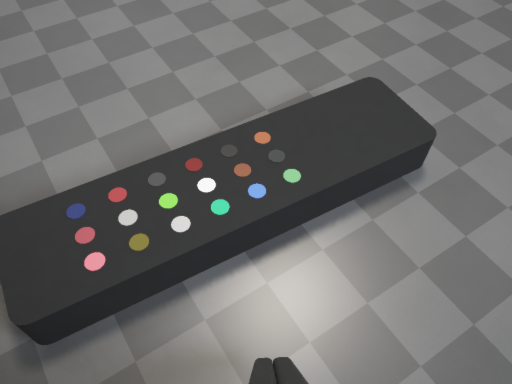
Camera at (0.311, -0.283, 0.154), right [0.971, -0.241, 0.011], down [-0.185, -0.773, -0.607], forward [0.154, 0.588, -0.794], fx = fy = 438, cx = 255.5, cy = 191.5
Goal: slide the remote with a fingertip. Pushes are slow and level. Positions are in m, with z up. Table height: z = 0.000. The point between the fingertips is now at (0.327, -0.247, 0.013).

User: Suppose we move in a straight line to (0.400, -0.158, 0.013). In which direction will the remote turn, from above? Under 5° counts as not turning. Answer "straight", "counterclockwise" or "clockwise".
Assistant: counterclockwise

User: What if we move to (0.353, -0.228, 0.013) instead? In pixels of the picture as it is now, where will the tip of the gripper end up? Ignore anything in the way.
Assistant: (330, 294)

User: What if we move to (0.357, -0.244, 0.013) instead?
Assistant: (358, 336)
